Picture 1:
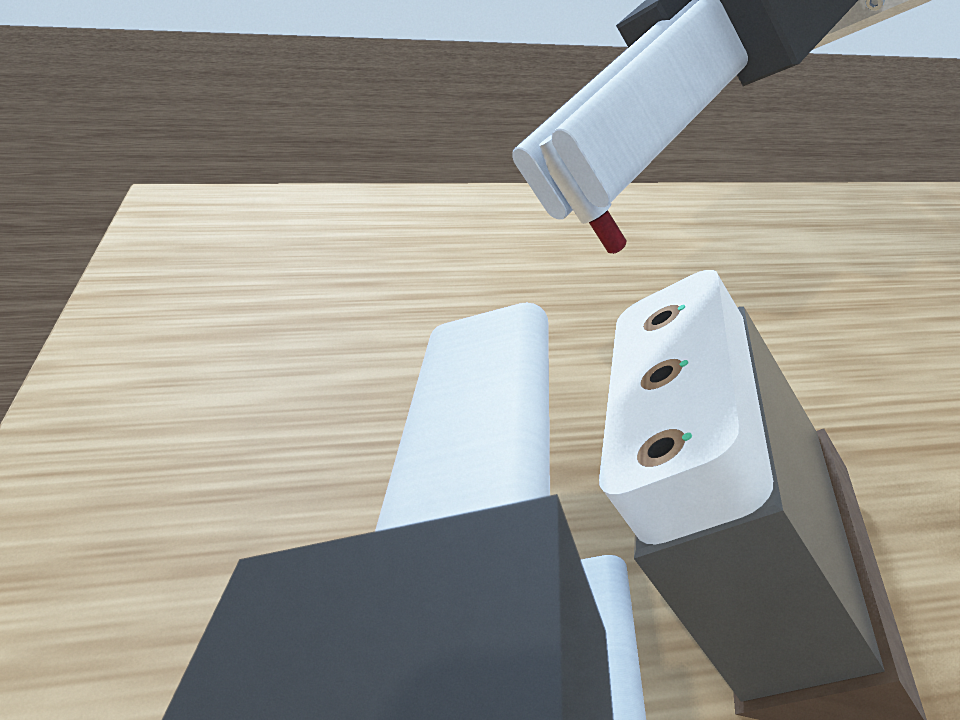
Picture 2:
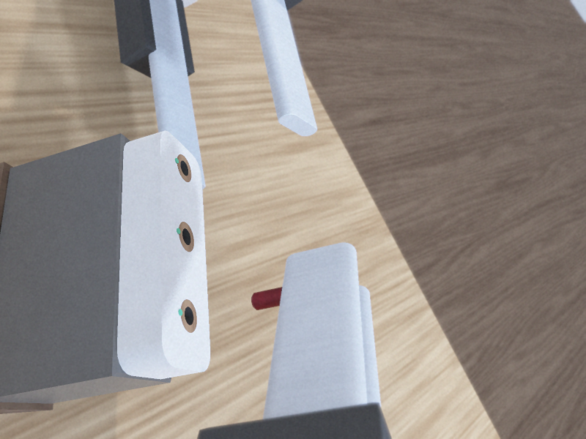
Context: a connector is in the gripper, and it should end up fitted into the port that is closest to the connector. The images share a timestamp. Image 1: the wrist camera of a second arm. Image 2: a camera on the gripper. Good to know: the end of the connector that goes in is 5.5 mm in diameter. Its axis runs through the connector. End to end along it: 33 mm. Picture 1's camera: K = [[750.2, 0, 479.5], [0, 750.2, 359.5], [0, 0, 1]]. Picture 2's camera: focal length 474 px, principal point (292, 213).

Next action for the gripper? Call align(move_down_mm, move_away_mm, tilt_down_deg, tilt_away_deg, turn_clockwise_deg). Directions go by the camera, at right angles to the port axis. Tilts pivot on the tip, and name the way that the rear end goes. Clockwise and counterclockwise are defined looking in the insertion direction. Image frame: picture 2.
align(0.1, 0.1, 0, 0, 0)
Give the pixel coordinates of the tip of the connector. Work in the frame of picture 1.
(618, 249)
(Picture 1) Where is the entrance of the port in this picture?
(661, 317)
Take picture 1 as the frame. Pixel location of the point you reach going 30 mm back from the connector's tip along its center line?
(554, 147)
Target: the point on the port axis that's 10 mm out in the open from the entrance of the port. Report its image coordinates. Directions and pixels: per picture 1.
(642, 287)
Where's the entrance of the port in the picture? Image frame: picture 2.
(189, 315)
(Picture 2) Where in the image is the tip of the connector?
(253, 302)
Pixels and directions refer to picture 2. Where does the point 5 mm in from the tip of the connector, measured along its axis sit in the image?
(268, 298)
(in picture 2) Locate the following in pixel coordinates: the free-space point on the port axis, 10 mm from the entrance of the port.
(217, 310)
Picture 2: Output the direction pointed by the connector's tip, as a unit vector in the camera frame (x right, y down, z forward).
[-0.95, 0.23, 0.22]
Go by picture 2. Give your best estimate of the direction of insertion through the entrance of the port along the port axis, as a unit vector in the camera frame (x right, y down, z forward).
[-0.95, 0.24, 0.22]
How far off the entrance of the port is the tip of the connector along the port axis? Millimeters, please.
22.3 mm
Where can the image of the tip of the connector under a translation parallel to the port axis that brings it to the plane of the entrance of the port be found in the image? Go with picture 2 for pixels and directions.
(188, 315)
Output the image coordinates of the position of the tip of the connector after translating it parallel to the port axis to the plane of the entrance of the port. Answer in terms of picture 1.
(662, 317)
